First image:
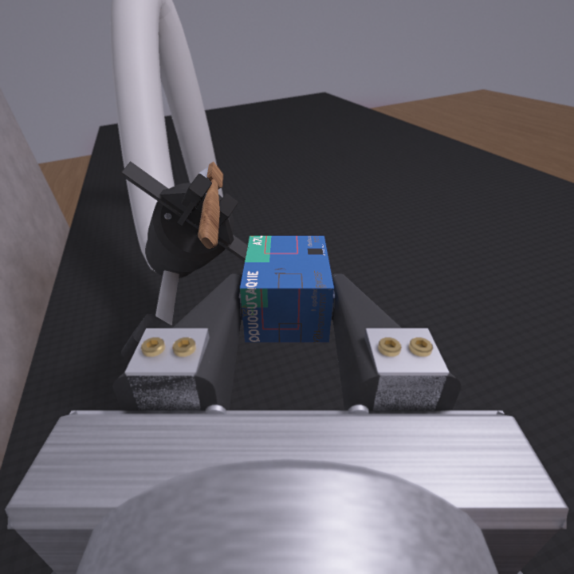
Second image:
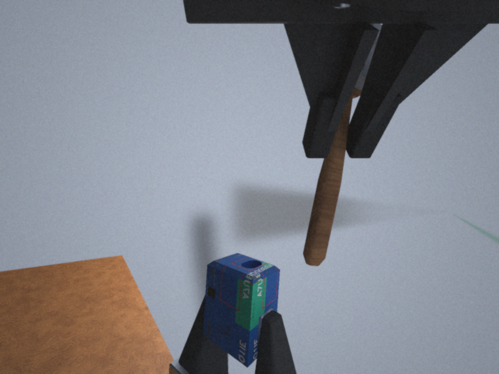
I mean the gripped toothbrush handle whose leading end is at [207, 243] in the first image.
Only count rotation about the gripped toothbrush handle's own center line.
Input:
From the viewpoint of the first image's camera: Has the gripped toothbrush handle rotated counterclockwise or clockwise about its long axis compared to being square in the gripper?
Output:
Clockwise

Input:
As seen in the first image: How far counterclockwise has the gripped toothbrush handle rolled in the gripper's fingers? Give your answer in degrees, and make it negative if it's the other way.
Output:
-21
